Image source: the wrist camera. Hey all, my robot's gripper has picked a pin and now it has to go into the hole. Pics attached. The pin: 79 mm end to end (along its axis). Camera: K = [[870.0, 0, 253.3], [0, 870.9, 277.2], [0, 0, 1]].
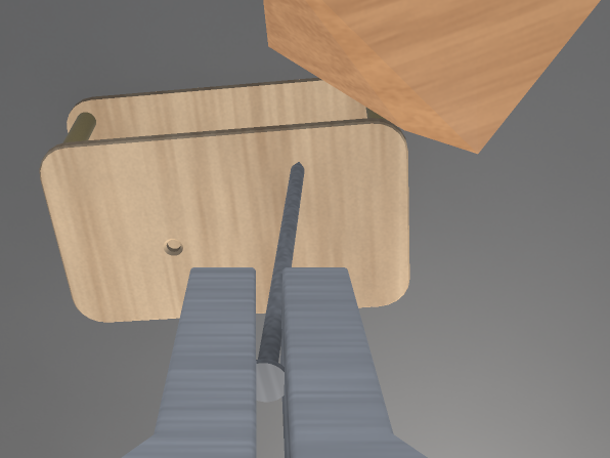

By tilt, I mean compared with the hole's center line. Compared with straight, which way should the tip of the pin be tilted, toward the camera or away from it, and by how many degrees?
Toward the camera, 3°

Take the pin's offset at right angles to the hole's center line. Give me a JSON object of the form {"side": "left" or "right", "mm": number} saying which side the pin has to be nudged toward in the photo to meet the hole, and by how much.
{"side": "left", "mm": 25.1}

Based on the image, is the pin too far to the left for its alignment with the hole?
No

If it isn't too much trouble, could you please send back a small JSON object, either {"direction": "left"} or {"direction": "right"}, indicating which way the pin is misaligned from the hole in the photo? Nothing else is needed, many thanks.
{"direction": "right"}

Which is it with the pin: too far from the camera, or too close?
Too close to the camera, 30.6 mm.

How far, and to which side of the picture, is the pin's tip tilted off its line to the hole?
3° to the right
